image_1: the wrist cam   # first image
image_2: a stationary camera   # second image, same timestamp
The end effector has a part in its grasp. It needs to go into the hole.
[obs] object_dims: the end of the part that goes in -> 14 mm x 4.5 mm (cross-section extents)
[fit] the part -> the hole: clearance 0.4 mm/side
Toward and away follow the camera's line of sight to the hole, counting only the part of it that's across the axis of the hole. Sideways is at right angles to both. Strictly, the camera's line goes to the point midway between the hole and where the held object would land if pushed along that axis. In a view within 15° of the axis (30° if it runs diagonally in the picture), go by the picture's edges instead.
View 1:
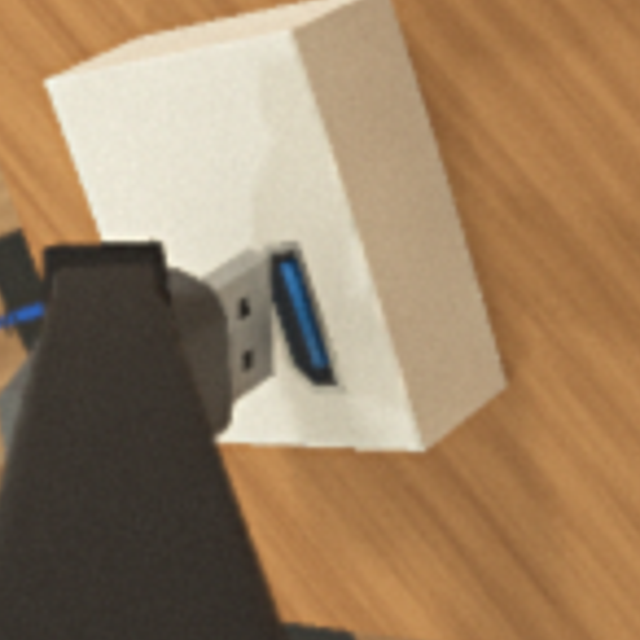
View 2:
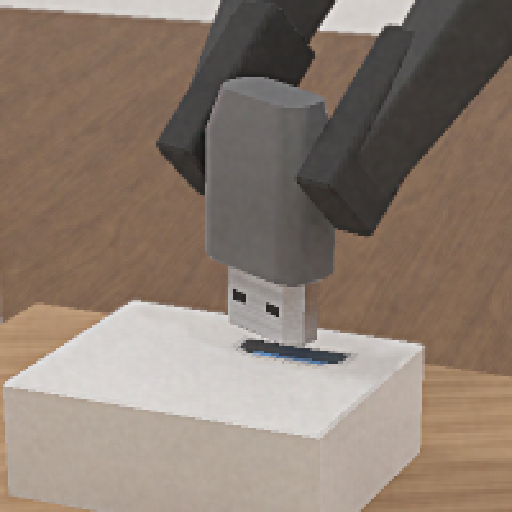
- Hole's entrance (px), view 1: (297, 319)
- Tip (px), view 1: (256, 308)
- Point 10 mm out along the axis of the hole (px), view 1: (233, 361)
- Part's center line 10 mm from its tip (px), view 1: (188, 353)
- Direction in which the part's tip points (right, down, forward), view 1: [0.74, -0.47, 0.49]
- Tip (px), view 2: (267, 330)
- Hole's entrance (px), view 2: (291, 353)
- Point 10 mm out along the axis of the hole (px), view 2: (292, 279)
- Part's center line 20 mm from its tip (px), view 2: (270, 180)
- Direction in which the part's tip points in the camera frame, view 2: [-0.05, 0.83, 0.55]
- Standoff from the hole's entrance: 3.3 mm
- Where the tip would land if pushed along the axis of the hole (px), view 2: (267, 354)
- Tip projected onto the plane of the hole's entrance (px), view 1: (277, 295)
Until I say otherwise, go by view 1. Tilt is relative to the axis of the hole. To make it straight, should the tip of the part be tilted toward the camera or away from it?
The tip should be tilted 3° away from the camera.
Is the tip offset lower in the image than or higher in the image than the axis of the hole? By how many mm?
Higher, 3.2 mm
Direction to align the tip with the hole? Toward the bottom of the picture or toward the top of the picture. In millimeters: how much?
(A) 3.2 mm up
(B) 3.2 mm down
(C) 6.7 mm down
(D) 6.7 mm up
B
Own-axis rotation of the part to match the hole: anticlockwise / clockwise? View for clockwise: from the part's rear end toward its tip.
Anticlockwise
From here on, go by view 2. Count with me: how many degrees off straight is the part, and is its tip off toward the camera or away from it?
3 degrees, away from the camera.
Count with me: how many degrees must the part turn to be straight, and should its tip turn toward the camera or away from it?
3 degrees, toward the camera.
